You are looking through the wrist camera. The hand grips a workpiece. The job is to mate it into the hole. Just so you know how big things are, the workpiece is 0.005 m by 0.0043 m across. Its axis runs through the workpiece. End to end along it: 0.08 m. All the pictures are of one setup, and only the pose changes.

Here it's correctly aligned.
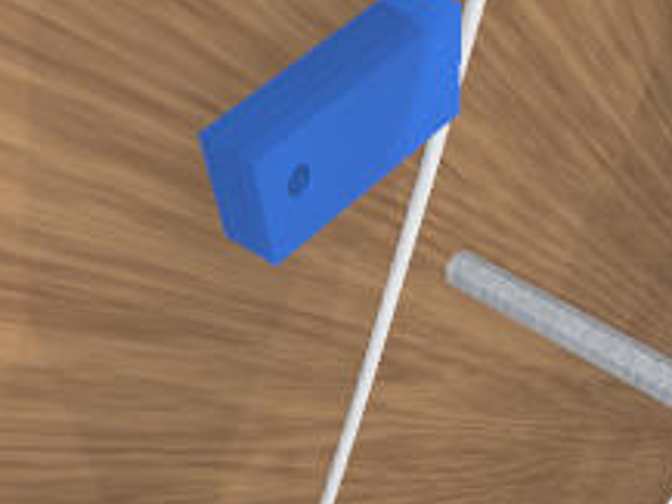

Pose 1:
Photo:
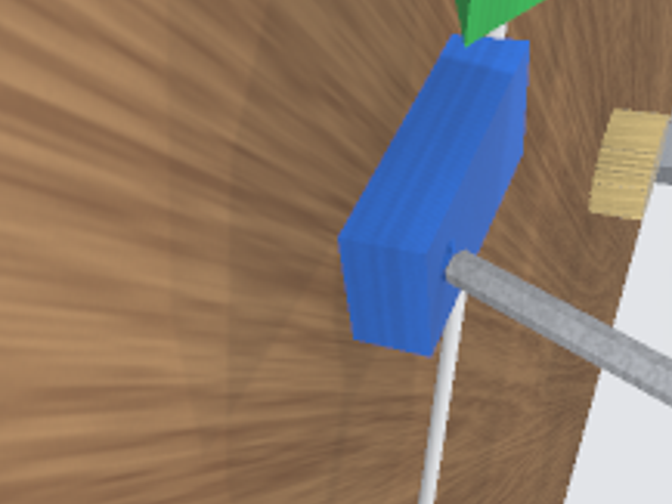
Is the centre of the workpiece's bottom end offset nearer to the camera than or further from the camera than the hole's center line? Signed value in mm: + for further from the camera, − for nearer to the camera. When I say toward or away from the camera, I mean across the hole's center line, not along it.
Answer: -1

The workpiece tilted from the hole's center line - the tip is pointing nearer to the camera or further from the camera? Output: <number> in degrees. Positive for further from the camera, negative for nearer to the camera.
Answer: 13.5
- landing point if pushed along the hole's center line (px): [445, 263]
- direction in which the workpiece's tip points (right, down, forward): [-0.69, -0.53, 0.49]

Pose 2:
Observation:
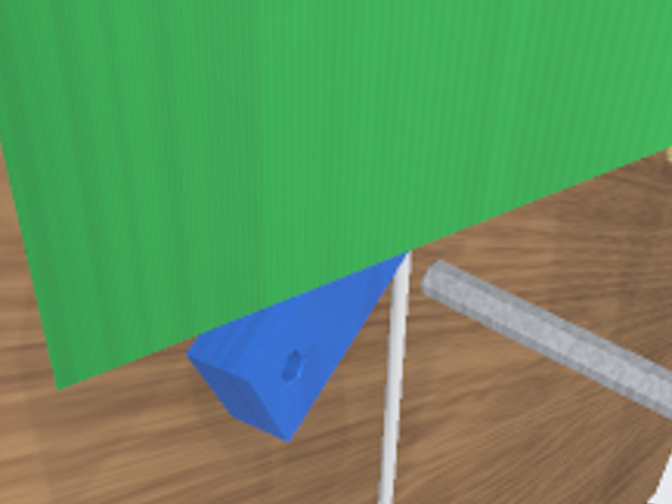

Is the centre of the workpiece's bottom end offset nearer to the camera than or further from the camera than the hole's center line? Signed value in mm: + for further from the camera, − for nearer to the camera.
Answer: -11

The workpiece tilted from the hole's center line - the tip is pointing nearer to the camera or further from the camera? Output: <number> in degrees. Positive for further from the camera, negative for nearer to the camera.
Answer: -3.3
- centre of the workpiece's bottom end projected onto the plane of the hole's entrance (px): [302, 236]
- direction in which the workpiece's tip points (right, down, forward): [-0.77, -0.49, 0.40]

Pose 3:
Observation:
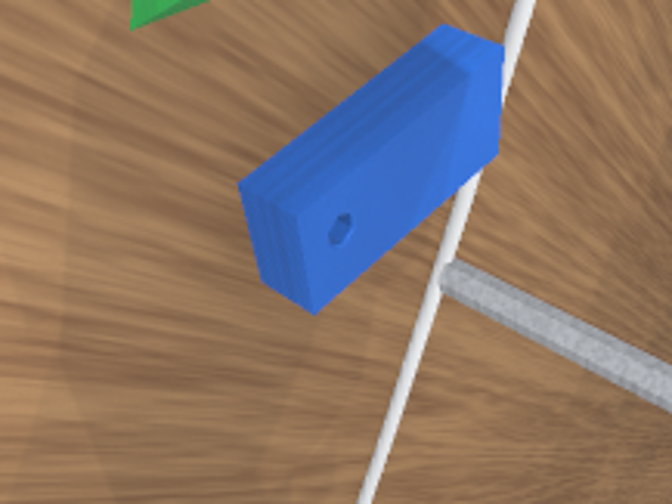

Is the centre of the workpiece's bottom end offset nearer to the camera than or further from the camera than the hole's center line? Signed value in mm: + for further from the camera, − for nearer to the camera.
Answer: -2

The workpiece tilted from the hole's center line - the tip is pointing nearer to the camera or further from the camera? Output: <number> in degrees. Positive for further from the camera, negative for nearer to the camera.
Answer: -0.8
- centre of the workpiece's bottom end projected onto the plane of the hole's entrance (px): [342, 216]
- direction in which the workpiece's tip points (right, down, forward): [-0.71, -0.51, 0.48]

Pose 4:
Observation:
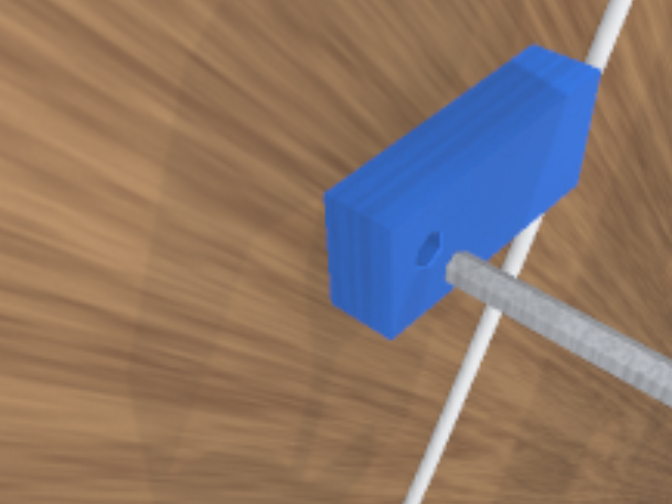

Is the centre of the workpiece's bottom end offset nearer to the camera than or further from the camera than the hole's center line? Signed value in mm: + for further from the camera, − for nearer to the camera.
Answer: 0

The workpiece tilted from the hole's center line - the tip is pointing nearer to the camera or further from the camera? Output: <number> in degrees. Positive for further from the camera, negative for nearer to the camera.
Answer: 0.0
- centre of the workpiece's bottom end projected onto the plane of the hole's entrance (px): [429, 251]
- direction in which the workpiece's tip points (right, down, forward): [-0.69, -0.53, 0.49]

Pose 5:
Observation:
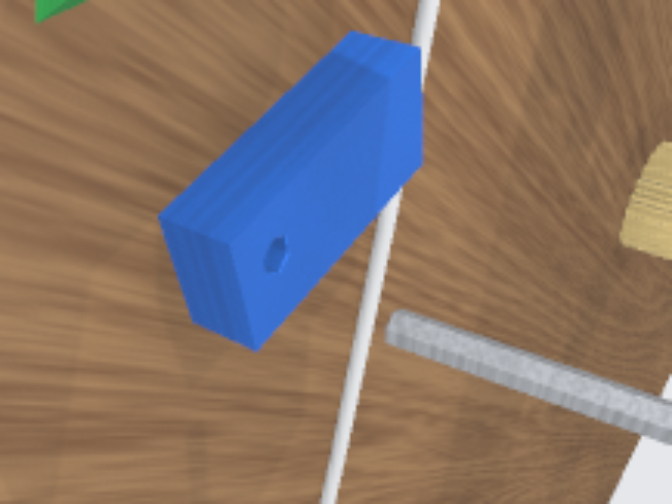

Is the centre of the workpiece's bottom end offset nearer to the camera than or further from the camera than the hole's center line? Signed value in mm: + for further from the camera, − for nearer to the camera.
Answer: 0

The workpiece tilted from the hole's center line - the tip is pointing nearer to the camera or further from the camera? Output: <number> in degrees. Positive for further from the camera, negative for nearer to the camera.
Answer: -7.1
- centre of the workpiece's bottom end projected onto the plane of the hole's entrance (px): [270, 275]
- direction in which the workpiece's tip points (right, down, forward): [-0.87, -0.37, 0.34]

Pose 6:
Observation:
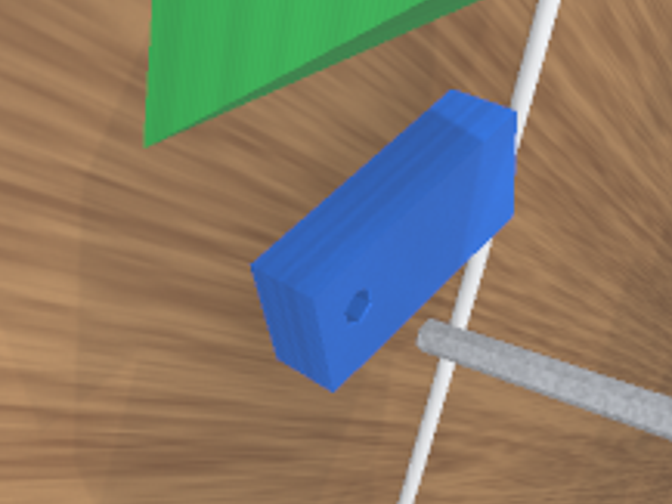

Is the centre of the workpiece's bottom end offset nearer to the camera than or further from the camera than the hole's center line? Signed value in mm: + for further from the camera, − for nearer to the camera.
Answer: 2

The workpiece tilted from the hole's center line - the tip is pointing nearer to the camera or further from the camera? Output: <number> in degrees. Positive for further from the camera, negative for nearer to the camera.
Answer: 2.4
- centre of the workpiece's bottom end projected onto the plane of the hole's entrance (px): [369, 305]
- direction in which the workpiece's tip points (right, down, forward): [-0.74, -0.36, 0.57]

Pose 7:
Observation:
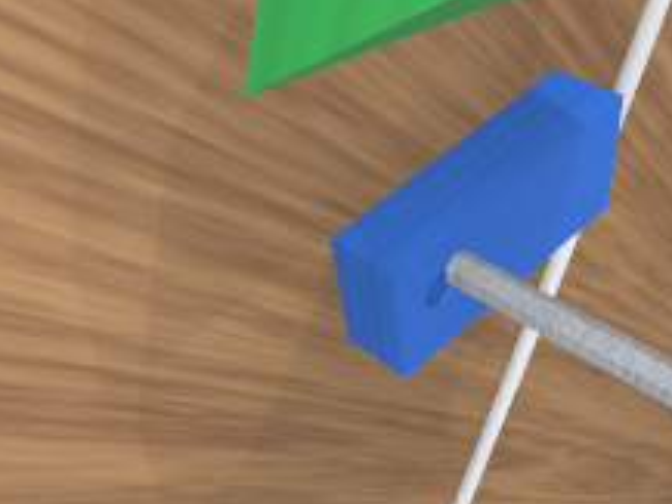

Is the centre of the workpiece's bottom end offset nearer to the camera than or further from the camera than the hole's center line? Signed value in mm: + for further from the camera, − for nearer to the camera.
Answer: -1

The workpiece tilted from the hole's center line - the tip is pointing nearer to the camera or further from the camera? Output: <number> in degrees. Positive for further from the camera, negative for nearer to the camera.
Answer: -4.2
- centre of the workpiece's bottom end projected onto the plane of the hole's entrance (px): [452, 264]
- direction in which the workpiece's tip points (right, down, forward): [-0.69, -0.53, 0.49]
